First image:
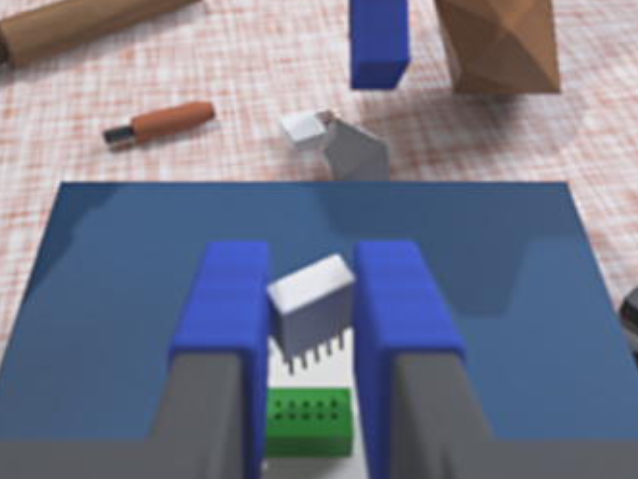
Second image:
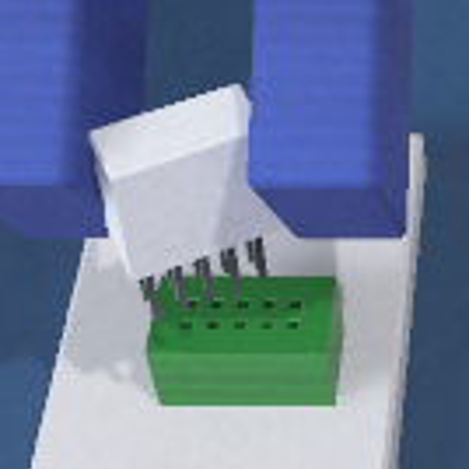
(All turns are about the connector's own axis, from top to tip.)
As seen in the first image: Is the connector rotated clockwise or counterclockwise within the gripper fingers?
counterclockwise
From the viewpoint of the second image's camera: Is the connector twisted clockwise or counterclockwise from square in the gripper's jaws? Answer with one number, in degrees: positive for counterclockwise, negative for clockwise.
29
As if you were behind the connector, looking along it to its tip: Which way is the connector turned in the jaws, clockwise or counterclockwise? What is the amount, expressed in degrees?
counterclockwise, 29°
